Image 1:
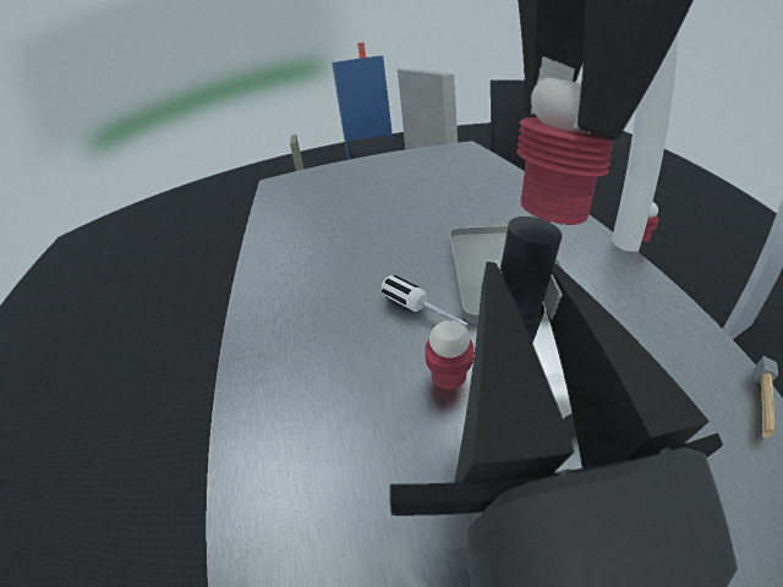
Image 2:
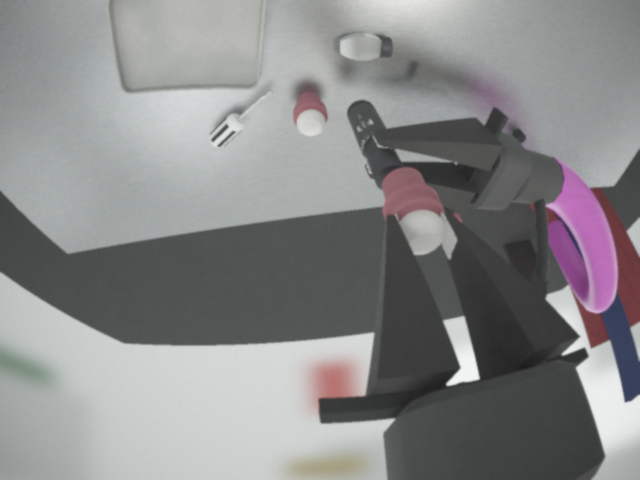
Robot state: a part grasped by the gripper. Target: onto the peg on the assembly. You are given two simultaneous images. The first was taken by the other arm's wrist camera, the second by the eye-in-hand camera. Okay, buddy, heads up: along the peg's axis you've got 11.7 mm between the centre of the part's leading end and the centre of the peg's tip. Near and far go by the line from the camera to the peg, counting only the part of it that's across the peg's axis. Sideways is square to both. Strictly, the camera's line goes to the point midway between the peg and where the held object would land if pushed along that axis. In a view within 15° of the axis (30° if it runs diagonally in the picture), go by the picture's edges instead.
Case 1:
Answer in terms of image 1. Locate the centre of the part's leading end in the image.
(554, 209)
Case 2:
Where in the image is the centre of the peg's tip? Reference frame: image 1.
(535, 229)
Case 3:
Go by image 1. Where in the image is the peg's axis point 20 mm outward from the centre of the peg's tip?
(544, 186)
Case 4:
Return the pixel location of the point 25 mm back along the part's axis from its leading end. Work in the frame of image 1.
(564, 151)
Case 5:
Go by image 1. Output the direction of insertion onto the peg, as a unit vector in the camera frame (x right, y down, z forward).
[0.02, 0.77, 0.64]
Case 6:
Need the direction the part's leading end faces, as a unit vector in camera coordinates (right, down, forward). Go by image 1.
[0.03, 0.79, 0.61]
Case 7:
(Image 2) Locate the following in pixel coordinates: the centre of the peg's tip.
(391, 178)
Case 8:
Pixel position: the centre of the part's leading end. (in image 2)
(402, 184)
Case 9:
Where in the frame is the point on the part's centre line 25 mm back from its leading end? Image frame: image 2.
(412, 209)
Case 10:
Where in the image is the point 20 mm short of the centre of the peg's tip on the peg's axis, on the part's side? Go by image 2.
(399, 197)
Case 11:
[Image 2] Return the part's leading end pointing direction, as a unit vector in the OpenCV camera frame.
[-0.06, -0.78, 0.62]
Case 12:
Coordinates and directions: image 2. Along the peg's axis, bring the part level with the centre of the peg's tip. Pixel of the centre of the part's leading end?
(397, 173)
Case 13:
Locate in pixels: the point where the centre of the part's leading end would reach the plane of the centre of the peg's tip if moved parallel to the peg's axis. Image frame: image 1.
(548, 233)
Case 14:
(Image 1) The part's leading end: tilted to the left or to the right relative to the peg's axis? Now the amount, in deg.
2° right
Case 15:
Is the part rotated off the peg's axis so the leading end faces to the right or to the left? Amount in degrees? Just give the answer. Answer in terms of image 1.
2° right
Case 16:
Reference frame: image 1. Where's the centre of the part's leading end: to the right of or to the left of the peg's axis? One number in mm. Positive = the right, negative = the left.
6
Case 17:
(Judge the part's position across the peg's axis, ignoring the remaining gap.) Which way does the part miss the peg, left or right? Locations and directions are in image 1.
right
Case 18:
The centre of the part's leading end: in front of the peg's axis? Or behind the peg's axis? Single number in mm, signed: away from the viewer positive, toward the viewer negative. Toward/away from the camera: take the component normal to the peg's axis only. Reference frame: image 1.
-1
